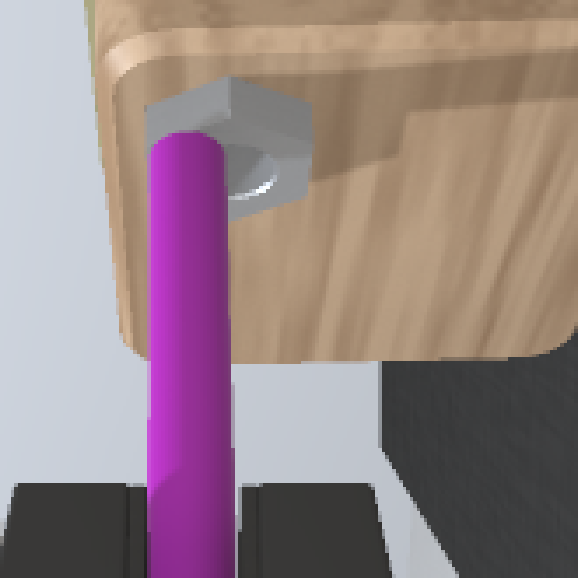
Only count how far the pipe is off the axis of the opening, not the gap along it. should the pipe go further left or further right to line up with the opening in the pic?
further right

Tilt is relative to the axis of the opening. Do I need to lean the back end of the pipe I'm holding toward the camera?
No.

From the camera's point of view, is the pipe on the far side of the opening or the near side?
The near side

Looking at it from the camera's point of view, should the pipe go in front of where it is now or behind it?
behind
